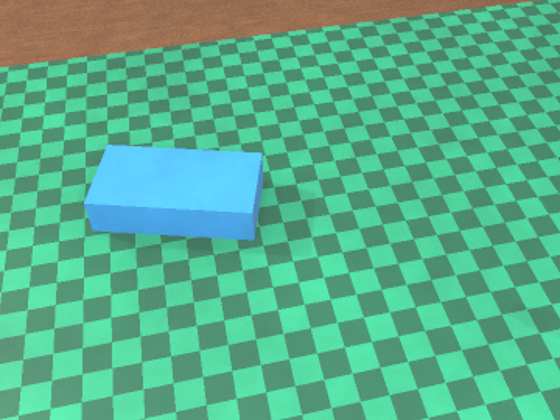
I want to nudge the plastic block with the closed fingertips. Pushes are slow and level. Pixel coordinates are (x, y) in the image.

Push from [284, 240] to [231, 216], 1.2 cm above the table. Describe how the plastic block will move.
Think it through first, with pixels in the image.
In the image, it goes mostly left.
The center of mass is at [178, 191].
The push's line passes through the center of mass.
Pushing left, through the center of mass, slides it with almost no turn.
Answer: It slides along with almost no turn.
